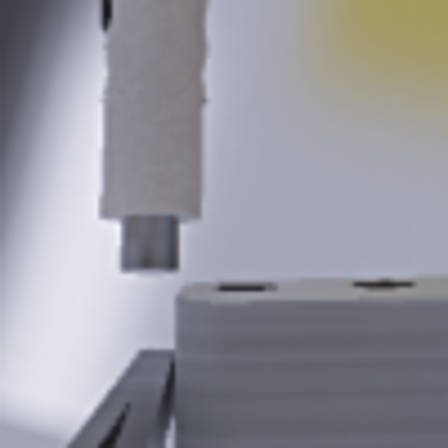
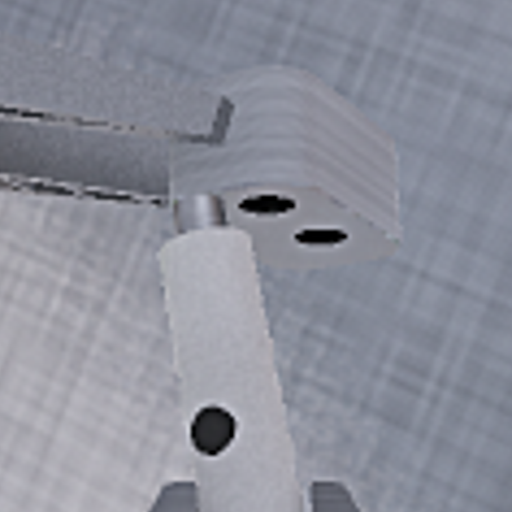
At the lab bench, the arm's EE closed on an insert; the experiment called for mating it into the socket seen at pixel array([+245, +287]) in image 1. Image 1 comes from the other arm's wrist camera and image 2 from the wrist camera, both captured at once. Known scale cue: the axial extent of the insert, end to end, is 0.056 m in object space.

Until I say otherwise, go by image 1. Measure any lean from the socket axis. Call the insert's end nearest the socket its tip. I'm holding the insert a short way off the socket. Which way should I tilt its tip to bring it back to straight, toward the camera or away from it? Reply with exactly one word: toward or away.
away
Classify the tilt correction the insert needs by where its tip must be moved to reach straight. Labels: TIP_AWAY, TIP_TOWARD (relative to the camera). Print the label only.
TIP_AWAY
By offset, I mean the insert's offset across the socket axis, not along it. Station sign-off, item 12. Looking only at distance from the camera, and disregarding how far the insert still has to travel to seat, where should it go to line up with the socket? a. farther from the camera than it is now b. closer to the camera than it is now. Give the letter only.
a
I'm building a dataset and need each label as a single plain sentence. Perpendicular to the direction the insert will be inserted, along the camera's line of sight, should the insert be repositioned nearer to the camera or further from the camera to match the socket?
It should be repositioned further from the camera.
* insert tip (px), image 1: (148, 272)
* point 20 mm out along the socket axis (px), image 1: (244, 105)
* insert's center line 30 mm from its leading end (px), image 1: (158, 4)
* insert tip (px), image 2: (197, 204)
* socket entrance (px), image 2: (267, 205)
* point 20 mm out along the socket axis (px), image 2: (269, 360)
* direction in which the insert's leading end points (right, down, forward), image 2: [-0.16, -0.86, 0.49]
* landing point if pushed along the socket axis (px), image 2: (197, 187)
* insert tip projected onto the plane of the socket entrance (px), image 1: (148, 293)
